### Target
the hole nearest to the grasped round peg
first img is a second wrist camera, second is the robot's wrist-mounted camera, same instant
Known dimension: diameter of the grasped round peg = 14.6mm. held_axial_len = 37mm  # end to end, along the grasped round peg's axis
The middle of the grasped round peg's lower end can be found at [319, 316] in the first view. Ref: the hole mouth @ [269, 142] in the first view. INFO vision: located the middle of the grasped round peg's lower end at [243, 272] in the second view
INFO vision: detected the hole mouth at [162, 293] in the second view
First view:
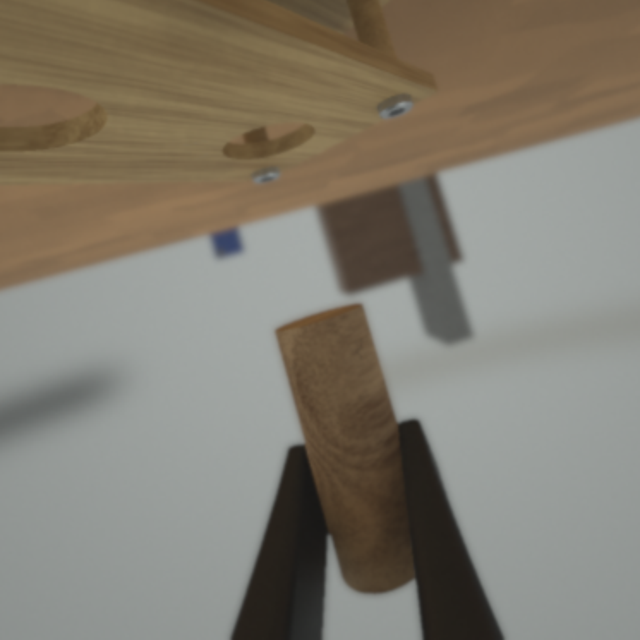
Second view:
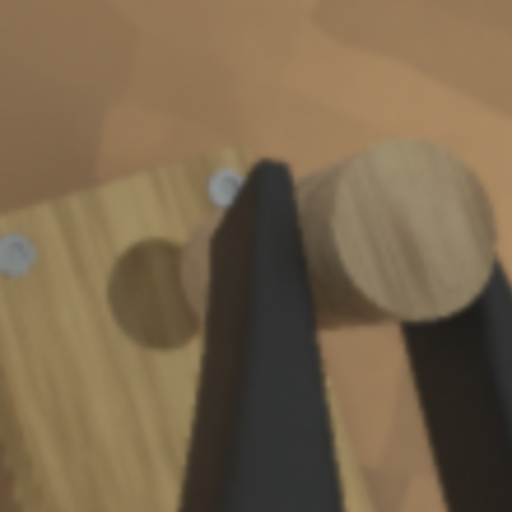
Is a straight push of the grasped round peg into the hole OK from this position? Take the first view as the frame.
Yes. It's lined up and straight, so slide it straight in.
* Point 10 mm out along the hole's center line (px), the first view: [286, 200]
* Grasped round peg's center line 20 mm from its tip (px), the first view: [354, 442]
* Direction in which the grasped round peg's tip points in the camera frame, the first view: [-0.28, -0.96, 0.08]
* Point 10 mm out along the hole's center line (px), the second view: [186, 286]
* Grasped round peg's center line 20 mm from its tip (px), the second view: [322, 251]
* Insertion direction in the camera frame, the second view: [-0.25, 0.21, 0.95]
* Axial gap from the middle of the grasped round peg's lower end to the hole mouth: 29.2 mm
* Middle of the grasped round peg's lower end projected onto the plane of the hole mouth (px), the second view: [161, 294]
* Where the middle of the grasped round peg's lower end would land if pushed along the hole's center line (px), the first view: [269, 142]
